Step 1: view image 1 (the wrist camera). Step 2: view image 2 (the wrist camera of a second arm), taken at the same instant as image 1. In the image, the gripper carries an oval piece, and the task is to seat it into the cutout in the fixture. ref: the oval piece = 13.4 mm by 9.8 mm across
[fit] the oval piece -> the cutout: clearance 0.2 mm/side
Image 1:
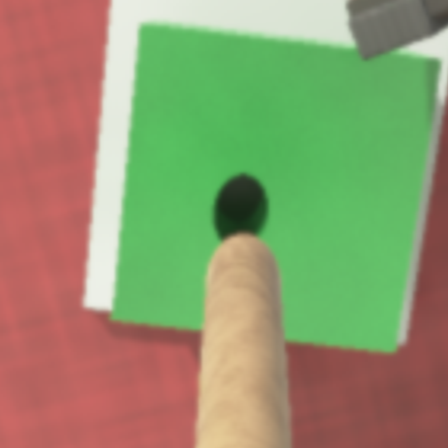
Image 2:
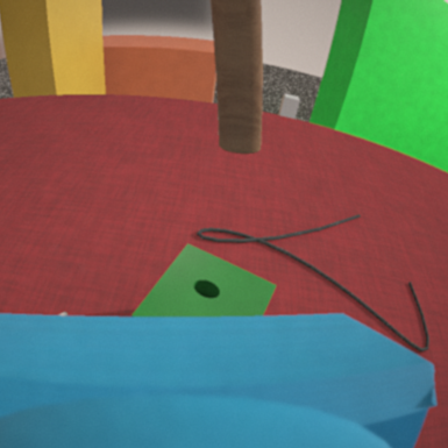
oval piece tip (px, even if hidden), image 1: [243, 282]
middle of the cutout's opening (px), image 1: [240, 212]
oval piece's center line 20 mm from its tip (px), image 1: [243, 340]
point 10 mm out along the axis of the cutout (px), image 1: [240, 219]
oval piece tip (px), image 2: [239, 147]
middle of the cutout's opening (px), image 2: [206, 288]
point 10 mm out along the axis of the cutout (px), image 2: [209, 276]
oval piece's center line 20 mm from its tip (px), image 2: [239, 87]
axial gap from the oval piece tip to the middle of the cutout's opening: 0.0764 m
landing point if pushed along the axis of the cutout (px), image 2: [208, 289]
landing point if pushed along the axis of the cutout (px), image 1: [241, 208]
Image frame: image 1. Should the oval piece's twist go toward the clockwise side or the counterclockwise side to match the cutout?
clockwise
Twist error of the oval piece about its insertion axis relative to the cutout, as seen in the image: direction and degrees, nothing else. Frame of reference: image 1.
counterclockwise 8°
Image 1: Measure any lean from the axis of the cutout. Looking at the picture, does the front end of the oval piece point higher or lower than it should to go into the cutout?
higher
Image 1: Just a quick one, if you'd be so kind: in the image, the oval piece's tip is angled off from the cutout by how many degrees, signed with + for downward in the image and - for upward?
-10°
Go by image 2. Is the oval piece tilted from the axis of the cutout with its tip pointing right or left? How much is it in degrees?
10° right
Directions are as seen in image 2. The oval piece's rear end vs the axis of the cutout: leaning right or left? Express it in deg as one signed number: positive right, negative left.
-10
